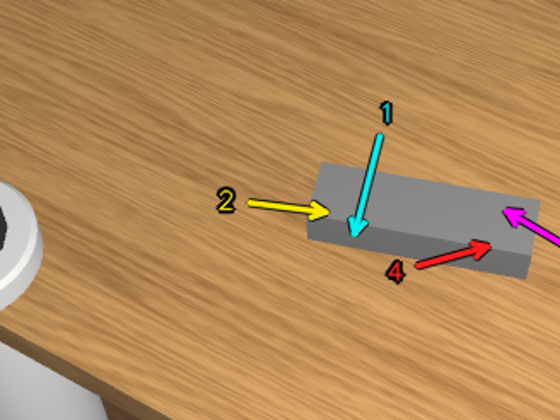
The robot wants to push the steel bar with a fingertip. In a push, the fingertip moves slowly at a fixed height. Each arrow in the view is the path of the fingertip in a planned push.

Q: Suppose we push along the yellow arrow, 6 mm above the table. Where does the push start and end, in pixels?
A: From (249, 202) to (325, 212)

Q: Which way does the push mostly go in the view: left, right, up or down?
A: right

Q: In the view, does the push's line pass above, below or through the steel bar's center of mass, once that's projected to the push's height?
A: Through it

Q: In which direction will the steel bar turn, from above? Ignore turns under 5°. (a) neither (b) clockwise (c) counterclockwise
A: a
